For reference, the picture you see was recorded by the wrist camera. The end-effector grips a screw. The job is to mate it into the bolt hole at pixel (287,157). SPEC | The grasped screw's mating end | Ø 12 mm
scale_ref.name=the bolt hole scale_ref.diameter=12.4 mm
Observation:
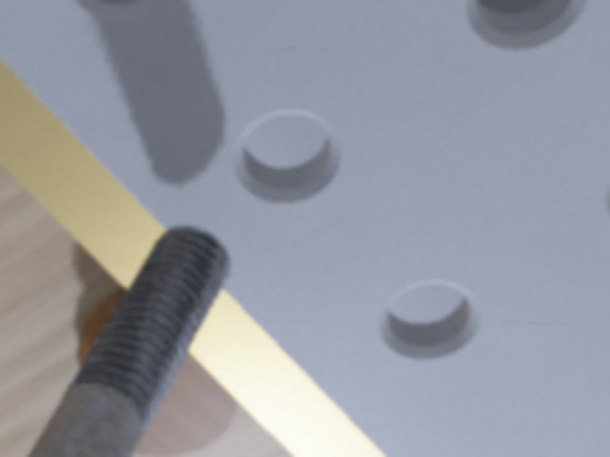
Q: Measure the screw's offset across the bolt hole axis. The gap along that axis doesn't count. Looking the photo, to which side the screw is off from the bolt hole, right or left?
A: Left

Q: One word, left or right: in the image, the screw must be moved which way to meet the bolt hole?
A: right

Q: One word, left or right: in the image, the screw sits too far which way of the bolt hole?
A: left

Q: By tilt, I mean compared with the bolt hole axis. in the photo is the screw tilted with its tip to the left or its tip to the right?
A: right

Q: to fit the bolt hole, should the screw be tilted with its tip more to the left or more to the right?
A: left

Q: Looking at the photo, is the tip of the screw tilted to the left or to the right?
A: To the right.

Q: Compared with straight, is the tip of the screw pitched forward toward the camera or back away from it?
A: The tip is pitched forward toward the camera.

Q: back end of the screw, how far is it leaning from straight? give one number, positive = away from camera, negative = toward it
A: +3.2°

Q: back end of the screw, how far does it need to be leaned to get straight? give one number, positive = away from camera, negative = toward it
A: -3.2°

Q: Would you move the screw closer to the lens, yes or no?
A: Yes

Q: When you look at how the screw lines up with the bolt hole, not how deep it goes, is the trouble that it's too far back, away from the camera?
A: Yes

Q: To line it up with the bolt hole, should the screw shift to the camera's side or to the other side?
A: the camera's side
